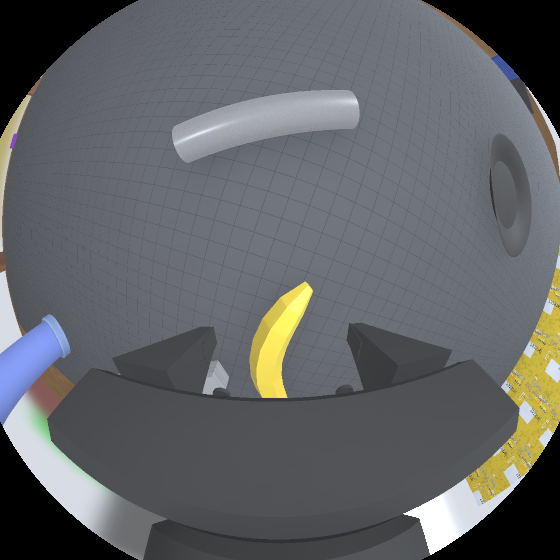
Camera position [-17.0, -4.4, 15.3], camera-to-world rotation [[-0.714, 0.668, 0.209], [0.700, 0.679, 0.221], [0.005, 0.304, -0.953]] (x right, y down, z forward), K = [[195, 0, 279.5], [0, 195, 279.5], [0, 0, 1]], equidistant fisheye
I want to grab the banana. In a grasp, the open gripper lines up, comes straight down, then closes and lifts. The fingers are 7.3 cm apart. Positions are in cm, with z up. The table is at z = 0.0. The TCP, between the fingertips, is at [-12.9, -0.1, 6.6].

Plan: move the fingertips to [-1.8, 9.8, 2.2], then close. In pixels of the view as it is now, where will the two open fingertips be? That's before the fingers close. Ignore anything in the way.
[240, 415] and [303, 415]

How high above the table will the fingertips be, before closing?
2.2 cm

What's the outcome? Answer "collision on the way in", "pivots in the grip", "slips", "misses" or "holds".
misses

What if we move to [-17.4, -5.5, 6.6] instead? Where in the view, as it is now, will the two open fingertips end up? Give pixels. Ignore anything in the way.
[191, 201] and [349, 195]

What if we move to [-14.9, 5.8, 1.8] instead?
[304, 332] and [383, 325]

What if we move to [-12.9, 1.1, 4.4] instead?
[238, 328] and [347, 324]

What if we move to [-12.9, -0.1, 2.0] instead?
[232, 302] and [329, 299]

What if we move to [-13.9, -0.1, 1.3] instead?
[242, 289] and [336, 287]

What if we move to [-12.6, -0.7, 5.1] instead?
[211, 318] and [330, 316]

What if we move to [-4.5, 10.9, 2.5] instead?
[262, 413] and [327, 410]
